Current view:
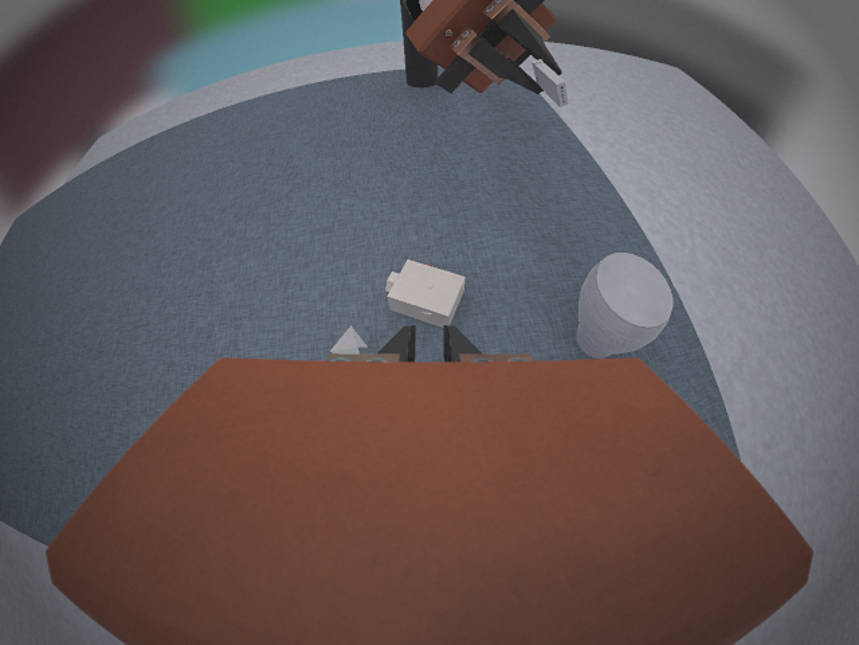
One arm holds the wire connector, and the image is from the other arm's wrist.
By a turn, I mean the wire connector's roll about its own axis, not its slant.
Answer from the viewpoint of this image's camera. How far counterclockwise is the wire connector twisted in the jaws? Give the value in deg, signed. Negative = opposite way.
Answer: -29.8
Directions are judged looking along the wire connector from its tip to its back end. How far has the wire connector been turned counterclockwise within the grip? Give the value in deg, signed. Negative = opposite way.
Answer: -29.8
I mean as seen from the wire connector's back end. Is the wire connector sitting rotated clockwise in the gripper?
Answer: No
